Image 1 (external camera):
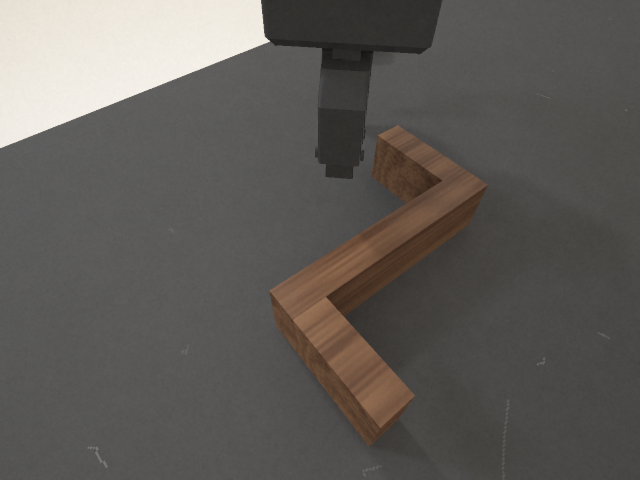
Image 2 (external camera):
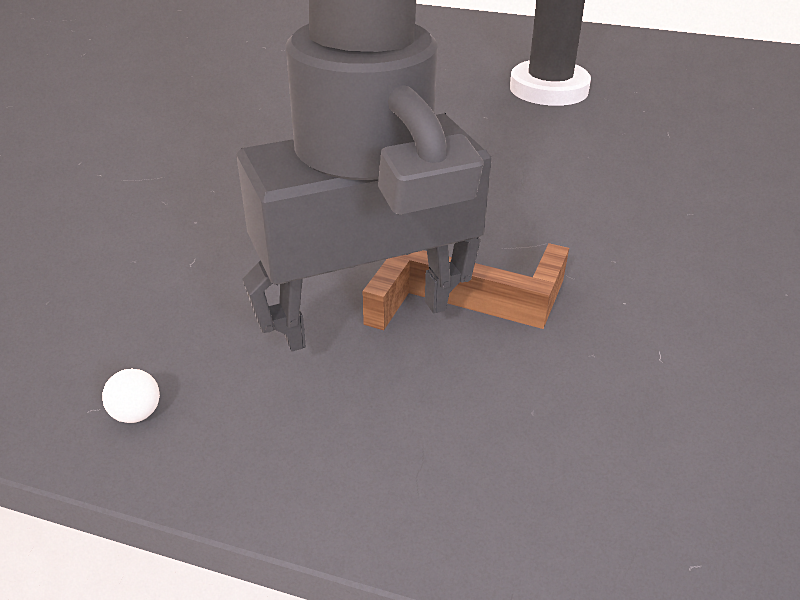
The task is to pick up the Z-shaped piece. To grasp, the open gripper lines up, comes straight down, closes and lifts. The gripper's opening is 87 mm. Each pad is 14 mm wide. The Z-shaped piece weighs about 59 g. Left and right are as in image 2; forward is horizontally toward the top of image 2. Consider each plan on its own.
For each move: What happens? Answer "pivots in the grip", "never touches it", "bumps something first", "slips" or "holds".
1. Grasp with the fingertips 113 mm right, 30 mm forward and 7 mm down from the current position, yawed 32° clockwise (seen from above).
slips
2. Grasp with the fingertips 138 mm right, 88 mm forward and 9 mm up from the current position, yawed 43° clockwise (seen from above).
never touches it
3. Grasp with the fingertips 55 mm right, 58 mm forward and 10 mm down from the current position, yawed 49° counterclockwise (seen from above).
holds
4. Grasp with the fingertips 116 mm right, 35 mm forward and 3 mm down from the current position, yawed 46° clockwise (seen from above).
bumps something first
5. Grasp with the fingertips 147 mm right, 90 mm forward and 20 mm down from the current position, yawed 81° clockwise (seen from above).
slips
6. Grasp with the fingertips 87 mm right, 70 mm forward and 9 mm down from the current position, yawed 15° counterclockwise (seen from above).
holds
